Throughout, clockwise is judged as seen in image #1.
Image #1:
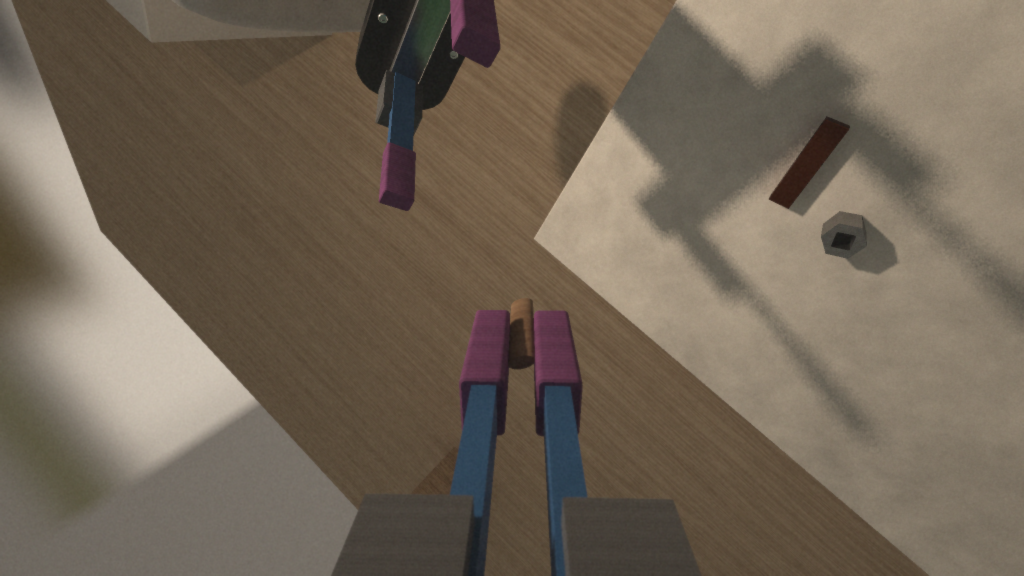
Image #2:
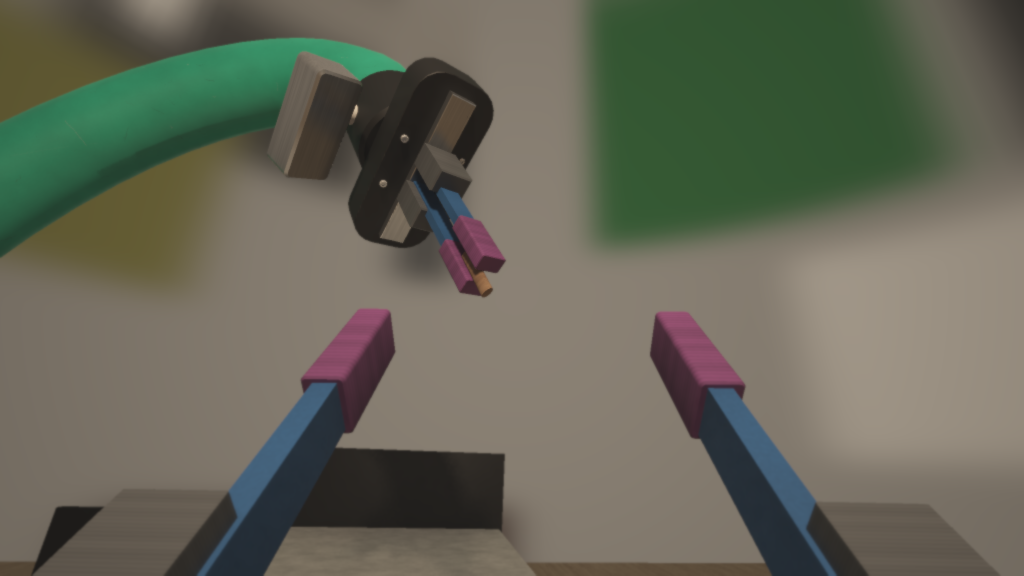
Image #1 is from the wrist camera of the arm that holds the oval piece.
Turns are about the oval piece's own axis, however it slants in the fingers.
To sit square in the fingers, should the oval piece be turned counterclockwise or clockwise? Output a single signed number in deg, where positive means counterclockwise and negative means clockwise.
-17.1
